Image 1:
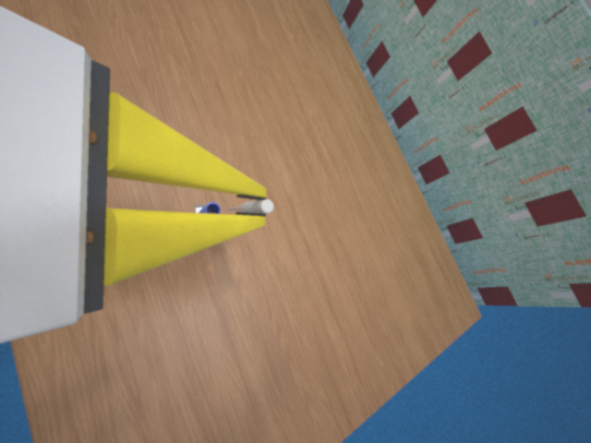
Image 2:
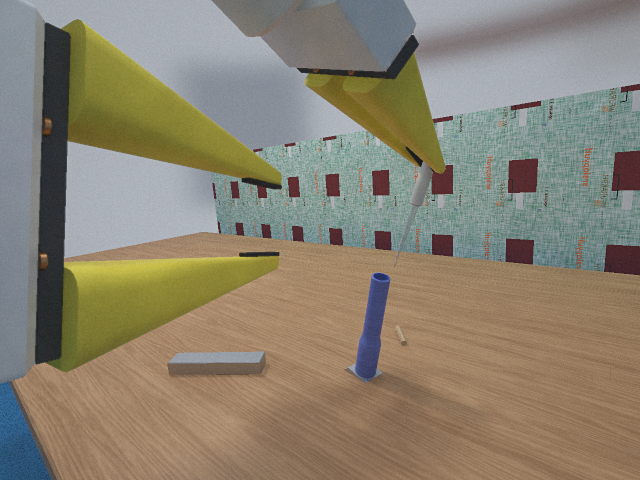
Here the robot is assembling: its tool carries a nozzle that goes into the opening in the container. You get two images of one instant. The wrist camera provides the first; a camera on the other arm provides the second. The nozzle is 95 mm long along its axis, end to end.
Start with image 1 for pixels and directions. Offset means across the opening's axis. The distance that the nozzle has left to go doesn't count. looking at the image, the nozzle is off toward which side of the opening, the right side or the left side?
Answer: the right side
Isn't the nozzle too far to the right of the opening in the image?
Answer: Yes
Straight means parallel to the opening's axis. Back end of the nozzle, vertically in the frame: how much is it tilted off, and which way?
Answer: 3°, down
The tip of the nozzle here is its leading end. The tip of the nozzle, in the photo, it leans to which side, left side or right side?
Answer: left
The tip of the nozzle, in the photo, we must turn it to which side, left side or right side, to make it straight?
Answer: right
